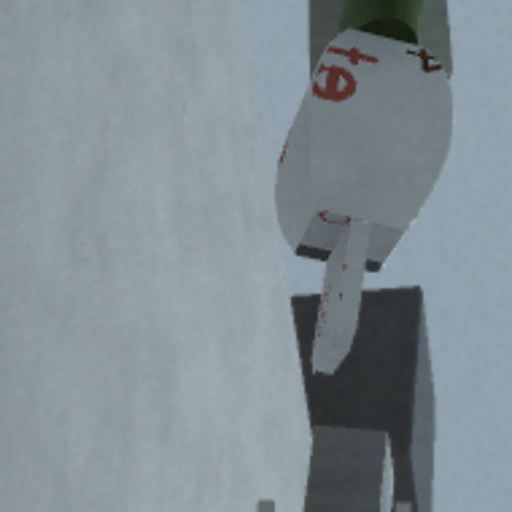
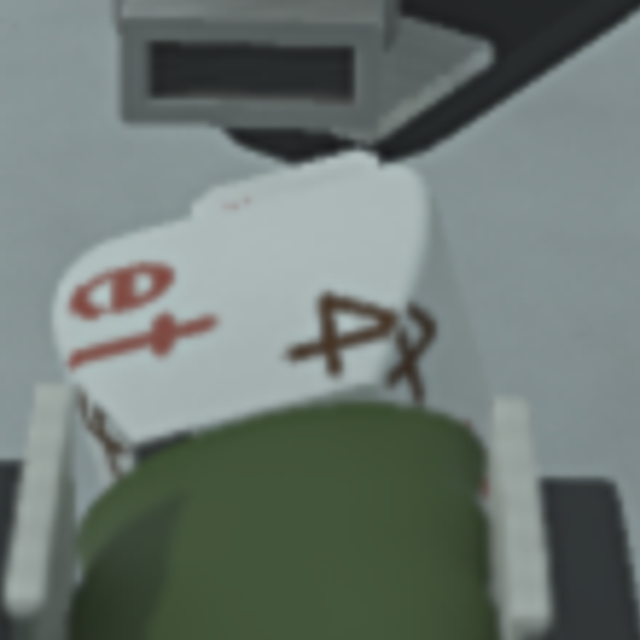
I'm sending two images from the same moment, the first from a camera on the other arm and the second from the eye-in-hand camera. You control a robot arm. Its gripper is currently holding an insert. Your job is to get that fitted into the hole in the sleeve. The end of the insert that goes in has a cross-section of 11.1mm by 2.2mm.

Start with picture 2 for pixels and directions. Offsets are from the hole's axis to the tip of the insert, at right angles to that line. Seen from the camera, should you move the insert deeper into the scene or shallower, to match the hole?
Shallower
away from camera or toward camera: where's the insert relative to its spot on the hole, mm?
away from camera, 3.3 mm
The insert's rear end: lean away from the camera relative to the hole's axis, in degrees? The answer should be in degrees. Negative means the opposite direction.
-1
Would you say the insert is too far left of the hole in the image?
No
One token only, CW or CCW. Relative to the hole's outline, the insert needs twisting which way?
CW
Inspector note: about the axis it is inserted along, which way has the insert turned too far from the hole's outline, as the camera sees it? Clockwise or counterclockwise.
counterclockwise
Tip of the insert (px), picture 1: [330, 363]
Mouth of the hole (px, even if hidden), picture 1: [356, 454]
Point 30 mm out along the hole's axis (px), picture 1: [386, 188]
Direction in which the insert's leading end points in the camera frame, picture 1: [-0.14, 0.86, -0.49]
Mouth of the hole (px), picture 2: [250, 74]
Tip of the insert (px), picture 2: [289, 182]
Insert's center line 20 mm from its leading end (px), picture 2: [285, 339]
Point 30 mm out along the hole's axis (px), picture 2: [235, 299]
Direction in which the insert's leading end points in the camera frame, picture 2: [0.02, -0.23, 0.97]
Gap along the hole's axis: 8.2 mm
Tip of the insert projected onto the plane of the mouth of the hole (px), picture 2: [291, 126]
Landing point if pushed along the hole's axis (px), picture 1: [320, 442]
